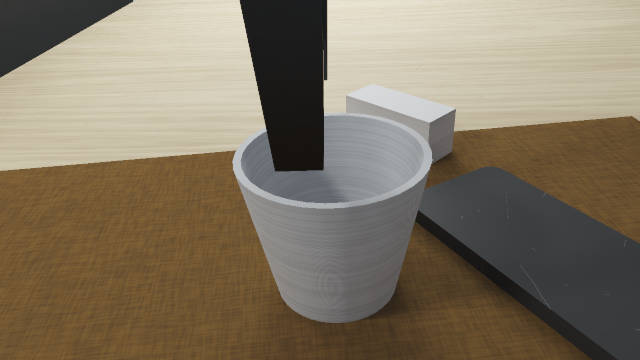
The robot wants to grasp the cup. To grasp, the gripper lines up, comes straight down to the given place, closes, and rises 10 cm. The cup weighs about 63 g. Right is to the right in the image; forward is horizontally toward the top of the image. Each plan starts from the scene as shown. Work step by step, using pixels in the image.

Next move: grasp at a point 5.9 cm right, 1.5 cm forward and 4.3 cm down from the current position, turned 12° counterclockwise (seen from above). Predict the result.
Open fingertips: (410, 145) and (476, 230)
Their height above the table: 5.2 cm
Way in: clear.
The fingers overlap it by 2.1 cm from their tips.
They meet a corner or a slope.
That's too steep for friction to hold.
Answer: It slips out as the fingers close.

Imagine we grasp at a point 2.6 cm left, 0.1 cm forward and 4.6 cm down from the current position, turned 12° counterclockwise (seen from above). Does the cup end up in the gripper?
Open fingertips: (249, 168) and (263, 264)
Their height above the table: 5.0 cm
Way in: clear.
The fingers overlap it by 2.4 cm from their tips.
They meet a corner or a slope.
That's too steep for friction to hold.
Answer: No.
